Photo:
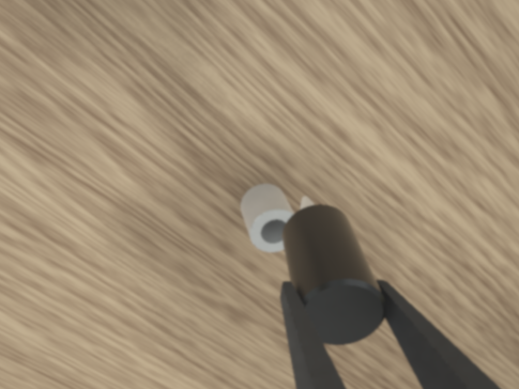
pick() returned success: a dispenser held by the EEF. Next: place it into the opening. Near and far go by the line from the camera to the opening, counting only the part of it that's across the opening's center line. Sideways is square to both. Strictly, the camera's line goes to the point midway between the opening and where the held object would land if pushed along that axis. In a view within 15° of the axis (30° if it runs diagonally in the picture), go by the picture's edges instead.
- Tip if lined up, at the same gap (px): (291, 270)

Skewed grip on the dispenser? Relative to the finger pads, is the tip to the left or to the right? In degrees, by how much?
Right, 7°

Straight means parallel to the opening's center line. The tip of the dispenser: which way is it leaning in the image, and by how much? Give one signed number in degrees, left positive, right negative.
-6°

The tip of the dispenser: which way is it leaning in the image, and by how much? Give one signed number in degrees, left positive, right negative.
-6°
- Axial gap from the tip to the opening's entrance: 31.6 mm
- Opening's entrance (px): (274, 231)

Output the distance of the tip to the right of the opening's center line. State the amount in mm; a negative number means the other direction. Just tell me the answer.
16.0

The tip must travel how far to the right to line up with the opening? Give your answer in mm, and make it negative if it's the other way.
-16.0

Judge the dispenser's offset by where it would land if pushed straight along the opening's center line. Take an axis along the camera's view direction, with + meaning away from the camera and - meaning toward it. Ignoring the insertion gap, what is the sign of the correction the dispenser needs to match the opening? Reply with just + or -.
+

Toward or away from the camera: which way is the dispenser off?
Toward the camera
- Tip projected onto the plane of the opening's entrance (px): (284, 166)
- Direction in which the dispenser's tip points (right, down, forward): [0.11, -0.56, 0.82]
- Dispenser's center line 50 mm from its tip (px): (330, 278)
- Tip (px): (305, 199)
